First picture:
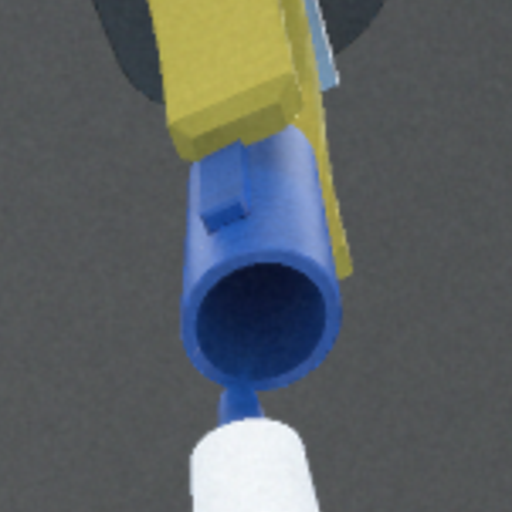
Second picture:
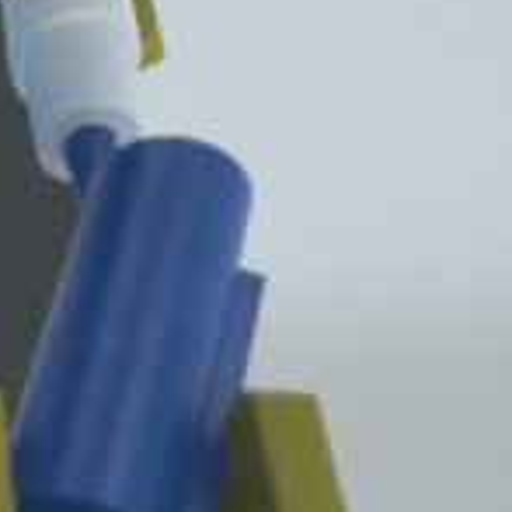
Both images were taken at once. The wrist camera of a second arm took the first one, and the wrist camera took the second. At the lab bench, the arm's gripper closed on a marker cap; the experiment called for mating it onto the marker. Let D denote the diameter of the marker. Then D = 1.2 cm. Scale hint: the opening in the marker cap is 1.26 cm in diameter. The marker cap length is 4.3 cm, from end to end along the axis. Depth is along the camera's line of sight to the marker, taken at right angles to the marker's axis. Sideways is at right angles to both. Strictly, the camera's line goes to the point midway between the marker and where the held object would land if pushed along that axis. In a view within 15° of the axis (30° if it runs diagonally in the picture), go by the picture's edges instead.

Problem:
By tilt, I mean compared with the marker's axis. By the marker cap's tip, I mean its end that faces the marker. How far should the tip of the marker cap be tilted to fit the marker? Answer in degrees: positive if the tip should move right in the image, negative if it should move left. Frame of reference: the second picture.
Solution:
-17°
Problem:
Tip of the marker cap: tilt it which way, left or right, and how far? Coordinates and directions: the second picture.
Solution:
17° to the left
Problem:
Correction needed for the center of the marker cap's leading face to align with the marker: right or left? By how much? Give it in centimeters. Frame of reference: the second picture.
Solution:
0.69 cm left
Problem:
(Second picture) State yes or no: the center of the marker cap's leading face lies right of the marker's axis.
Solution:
yes
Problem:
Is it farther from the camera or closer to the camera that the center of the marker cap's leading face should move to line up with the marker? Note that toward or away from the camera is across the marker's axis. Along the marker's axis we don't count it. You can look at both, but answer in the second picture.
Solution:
farther
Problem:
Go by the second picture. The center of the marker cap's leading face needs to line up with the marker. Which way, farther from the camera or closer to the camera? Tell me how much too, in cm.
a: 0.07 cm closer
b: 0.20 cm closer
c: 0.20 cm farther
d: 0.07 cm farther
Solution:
c
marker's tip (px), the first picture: (237, 396)
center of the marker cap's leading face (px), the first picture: (259, 323)
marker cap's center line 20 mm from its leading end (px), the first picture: (255, 248)
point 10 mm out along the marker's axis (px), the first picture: (228, 331)
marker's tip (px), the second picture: (98, 202)
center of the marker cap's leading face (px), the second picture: (170, 194)
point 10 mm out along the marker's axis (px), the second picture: (110, 273)
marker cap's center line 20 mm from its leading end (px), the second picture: (130, 342)
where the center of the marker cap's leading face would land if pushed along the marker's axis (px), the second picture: (165, 172)
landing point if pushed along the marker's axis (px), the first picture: (263, 345)
